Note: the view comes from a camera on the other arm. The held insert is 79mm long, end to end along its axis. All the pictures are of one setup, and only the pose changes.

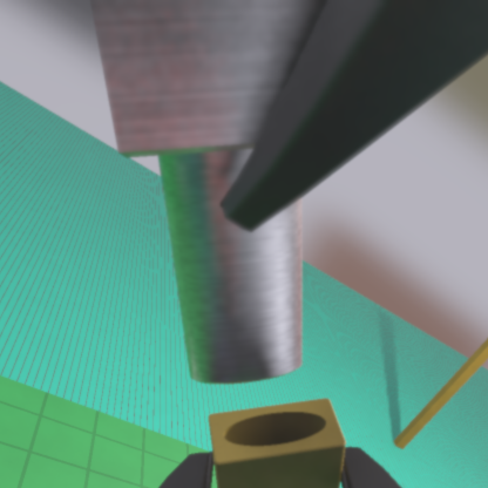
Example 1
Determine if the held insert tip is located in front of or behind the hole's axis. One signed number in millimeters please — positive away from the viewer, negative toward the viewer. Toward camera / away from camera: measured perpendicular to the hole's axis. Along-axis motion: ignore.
-0.7

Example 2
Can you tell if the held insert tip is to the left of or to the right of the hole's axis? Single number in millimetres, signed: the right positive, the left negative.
-7.3

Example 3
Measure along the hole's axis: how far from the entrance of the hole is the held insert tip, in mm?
21.8 mm

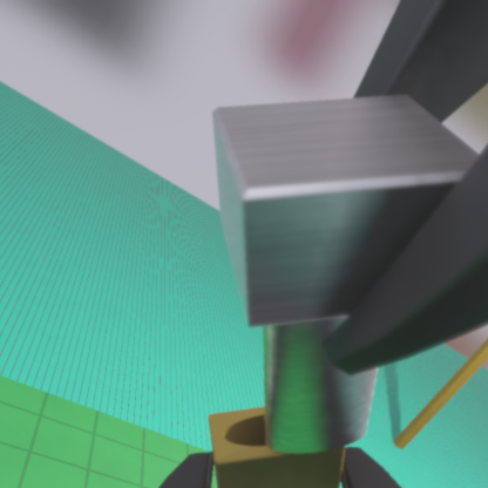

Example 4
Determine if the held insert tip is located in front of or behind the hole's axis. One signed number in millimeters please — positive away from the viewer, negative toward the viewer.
-3.6

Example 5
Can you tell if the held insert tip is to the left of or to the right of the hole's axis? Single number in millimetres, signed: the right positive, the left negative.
+11.7

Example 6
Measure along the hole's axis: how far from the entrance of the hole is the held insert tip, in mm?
0.1 mm

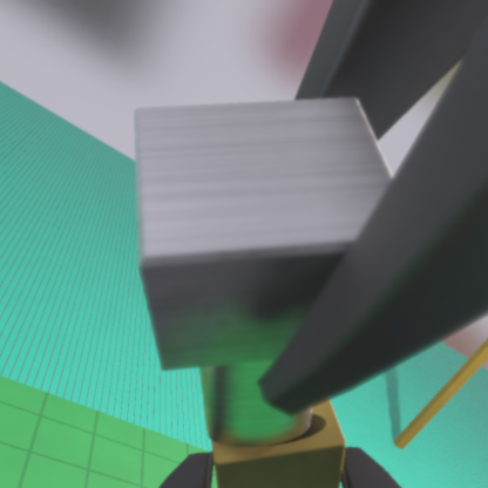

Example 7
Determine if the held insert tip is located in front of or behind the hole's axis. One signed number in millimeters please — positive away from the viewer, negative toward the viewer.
-2.0

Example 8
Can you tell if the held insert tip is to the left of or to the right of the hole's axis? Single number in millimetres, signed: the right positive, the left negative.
-4.7

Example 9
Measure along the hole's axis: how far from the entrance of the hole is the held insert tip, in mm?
1.3 mm

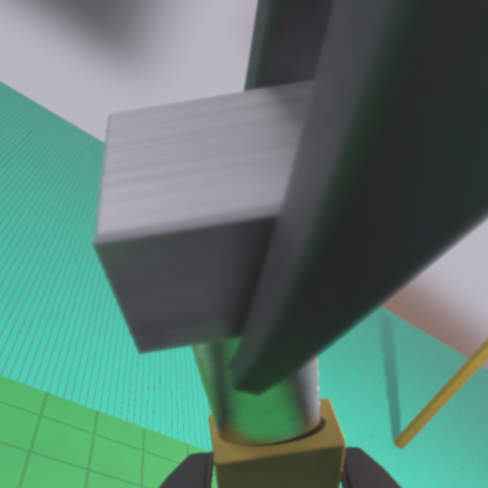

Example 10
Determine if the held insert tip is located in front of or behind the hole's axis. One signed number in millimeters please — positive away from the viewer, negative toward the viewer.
-1.8

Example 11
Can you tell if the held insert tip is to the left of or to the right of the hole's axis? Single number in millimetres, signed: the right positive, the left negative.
-1.7

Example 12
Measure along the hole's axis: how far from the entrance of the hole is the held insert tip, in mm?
1.8 mm

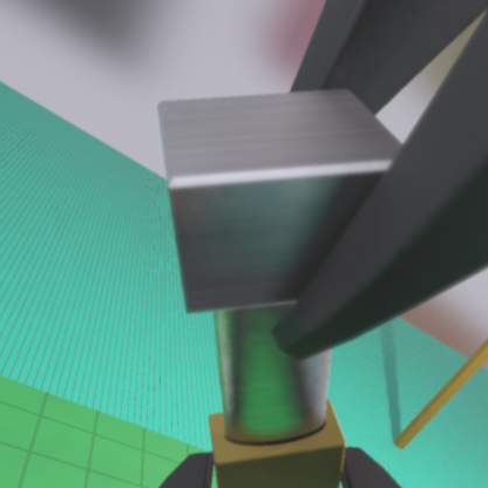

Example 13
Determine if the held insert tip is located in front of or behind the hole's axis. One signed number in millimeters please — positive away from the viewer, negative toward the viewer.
0.0

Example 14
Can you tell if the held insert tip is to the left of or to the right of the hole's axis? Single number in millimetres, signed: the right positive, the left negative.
0.0

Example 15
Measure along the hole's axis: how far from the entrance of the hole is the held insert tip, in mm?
0.2 mm

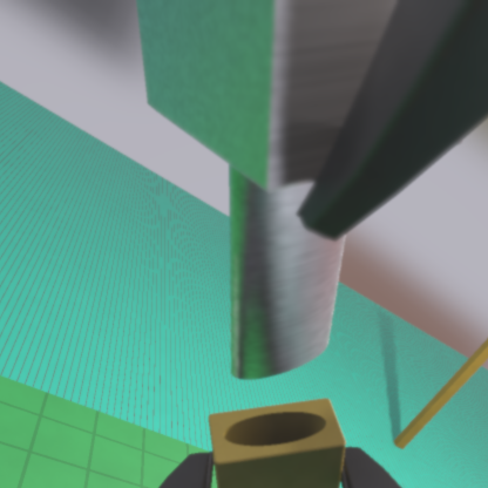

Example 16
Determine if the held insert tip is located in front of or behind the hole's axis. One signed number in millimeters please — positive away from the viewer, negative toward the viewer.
+1.6

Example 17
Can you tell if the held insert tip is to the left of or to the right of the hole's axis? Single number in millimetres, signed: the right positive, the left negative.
+1.5

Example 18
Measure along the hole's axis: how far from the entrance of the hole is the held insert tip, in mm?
24.1 mm

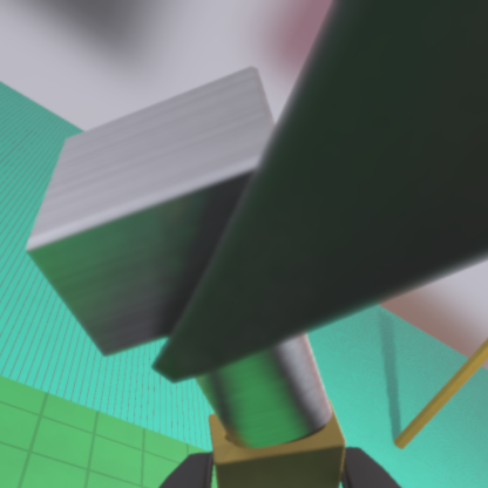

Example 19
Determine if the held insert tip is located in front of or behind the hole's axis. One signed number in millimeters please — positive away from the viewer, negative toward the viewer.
-4.1

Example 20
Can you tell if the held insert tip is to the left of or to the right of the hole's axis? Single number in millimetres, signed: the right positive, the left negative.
+2.0

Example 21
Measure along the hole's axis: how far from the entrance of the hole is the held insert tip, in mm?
4.0 mm
